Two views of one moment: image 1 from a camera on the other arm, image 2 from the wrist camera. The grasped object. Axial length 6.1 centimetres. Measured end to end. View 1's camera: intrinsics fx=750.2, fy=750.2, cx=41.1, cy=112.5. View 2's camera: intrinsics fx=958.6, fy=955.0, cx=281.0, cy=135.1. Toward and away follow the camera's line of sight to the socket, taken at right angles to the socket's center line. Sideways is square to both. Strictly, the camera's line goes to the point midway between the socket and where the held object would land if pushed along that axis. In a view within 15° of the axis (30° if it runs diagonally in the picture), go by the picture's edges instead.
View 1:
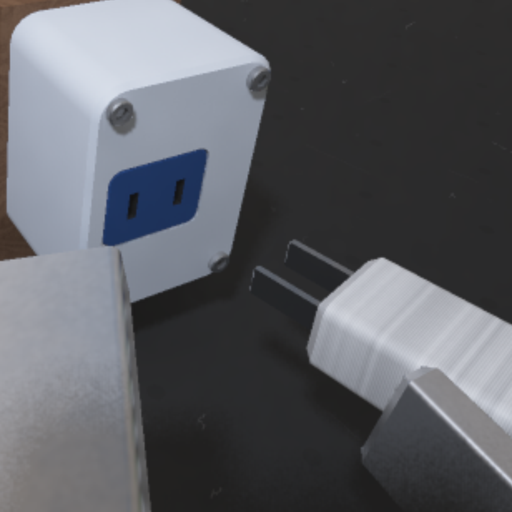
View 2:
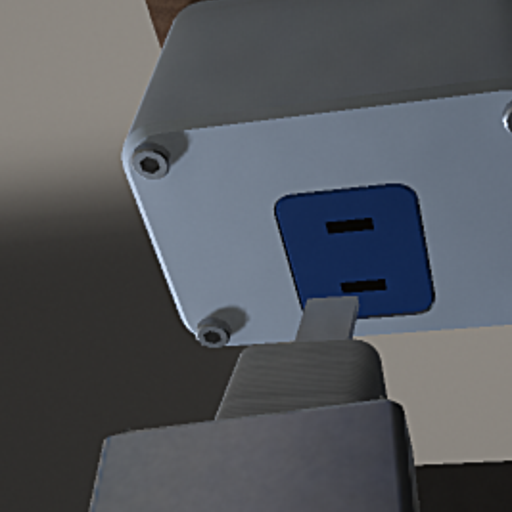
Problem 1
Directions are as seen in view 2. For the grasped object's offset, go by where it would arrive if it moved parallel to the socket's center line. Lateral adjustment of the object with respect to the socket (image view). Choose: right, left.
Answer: Right
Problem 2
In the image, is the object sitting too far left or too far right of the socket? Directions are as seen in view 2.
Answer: Left
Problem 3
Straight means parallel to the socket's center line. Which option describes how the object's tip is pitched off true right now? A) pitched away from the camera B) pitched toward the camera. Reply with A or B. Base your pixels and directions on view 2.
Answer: A
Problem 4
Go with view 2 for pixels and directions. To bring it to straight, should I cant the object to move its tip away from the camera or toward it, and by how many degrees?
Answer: Tip toward the camera, 14°
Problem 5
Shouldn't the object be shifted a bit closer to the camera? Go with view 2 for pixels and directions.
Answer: No
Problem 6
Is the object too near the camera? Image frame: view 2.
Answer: Yes
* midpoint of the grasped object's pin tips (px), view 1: [270, 264]
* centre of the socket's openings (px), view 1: [156, 199]
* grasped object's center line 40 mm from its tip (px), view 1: [470, 382]
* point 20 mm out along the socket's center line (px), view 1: [211, 252]
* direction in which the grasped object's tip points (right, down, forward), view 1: [-0.67, -0.38, 0.64]
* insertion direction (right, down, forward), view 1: [-0.46, -0.47, 0.75]
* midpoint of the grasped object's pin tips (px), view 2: [341, 344]
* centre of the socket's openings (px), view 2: [356, 256]
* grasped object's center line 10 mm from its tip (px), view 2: [330, 391]
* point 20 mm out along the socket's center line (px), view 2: [351, 354]
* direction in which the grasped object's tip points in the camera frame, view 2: [0.18, -0.36, 0.92]
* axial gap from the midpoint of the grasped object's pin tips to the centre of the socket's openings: 27 mm
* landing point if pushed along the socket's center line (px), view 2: [350, 207]
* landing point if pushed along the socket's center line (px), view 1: [190, 191]
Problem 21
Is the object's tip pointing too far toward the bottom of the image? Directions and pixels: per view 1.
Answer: Yes
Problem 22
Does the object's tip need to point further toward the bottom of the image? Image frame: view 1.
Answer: No
